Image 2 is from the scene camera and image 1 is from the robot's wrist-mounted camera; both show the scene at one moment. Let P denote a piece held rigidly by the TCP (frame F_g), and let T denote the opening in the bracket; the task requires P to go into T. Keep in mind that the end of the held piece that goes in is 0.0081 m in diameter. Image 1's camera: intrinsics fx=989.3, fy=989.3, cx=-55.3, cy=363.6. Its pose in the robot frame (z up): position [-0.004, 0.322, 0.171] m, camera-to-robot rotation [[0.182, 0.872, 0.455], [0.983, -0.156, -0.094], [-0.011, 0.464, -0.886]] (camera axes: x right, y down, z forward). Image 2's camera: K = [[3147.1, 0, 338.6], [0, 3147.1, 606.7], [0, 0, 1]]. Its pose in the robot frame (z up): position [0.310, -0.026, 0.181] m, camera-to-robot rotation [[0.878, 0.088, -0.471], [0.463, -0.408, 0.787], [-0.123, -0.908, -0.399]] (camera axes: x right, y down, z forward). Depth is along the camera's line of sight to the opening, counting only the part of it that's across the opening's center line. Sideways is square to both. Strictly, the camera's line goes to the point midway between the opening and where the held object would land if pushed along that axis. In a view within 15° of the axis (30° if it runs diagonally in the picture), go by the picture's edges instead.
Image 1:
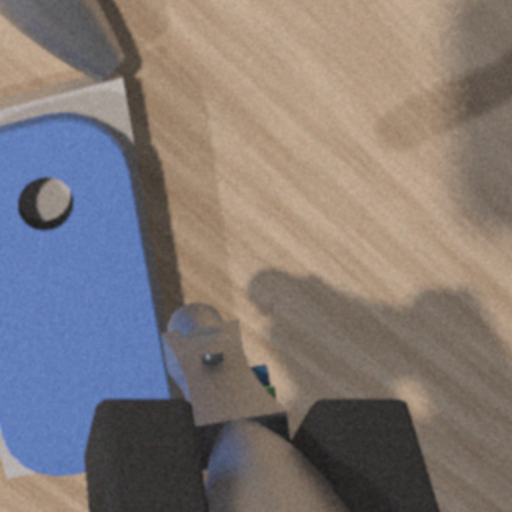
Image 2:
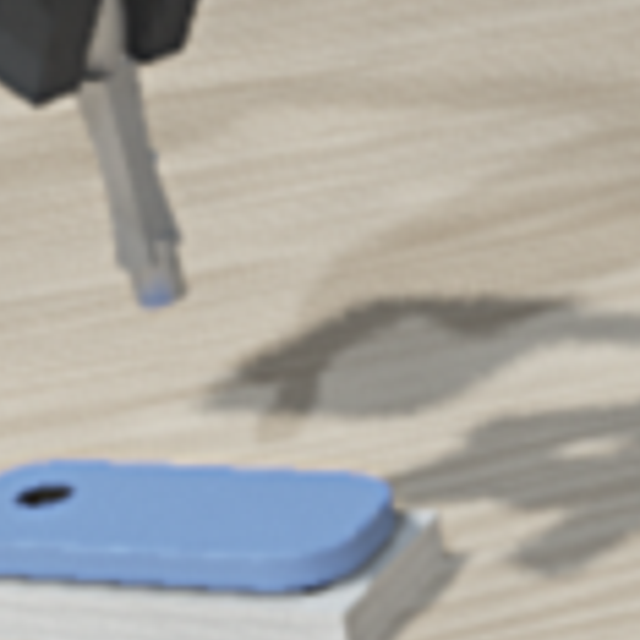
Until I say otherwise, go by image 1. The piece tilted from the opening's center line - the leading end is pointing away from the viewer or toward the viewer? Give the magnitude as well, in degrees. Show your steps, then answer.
If it were straight, the piece would be seen about 29° from end-on
It's seen about 23° from end-on
Its tail end leans 29 - 23 = 6° toward the viewer, so its leading end points away from the viewer
Answer: away, 6 degrees
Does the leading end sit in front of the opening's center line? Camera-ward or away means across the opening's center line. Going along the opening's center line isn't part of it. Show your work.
Image 1: leading end at (195, 327), opening at (45, 204)
Image 2: leading end at (162, 299), opening at (44, 495)
Let g be the gap along the axis, d the offset away from image 1's camera, and s the offset to the right in image 1
s ≈ 14.7 mm
In image 1 it looks 22.9 mm out along the axis: 0.33 g + 0.94 d - 0.13 s = 22.9
In image 2 it looks 25.6 mm out along the axis: 0.94 g - 0.14 d + 0.33 s = 25.6
Solving: g = 24.7 mm, d = 17.7 mm
Answer: no
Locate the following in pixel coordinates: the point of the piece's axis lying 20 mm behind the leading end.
(218, 384)
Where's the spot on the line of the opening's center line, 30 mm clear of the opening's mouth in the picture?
(62, 274)
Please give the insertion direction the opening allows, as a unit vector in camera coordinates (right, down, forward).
[0.01, -0.46, 0.89]
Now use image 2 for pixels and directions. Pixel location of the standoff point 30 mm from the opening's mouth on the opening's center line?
(11, 303)
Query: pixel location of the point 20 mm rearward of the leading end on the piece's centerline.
(129, 171)
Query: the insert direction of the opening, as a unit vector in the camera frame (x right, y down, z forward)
[0.12, 0.91, 0.40]
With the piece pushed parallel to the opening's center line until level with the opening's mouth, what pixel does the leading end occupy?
(186, 456)
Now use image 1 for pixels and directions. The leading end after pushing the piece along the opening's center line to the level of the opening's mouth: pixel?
(164, 263)
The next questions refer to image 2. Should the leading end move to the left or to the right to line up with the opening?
left
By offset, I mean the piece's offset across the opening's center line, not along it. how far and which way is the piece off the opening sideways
21.9 mm right
